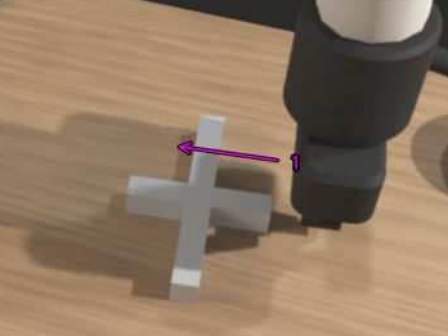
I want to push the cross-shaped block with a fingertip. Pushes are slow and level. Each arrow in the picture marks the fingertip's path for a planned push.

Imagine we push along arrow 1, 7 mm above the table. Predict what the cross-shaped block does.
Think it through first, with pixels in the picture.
The push goes from (277, 160) to (179, 146).
In the picture, it goes mostly left.
The center of mass is at (198, 203).
The push's line passes above the center of mass.
Pushing left, above the center of mass, turns it counterclockwise.
Answer: It slides, and turns counterclockwise by about 25° (seen from above).
